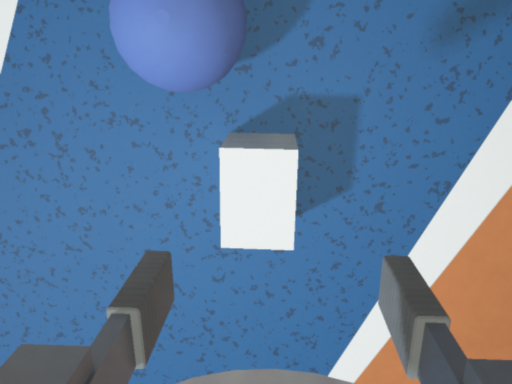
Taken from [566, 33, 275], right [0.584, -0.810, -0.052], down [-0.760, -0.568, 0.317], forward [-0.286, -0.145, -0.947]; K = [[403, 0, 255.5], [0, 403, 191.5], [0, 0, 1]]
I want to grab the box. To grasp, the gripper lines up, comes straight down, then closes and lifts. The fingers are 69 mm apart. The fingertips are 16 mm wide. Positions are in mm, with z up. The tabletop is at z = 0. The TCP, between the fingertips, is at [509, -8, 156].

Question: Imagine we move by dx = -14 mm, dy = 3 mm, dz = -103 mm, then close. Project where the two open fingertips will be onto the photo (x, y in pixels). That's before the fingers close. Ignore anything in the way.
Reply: [200, 200] and [318, 202]

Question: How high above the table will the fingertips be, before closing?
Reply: 54 mm

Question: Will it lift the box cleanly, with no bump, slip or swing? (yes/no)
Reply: no
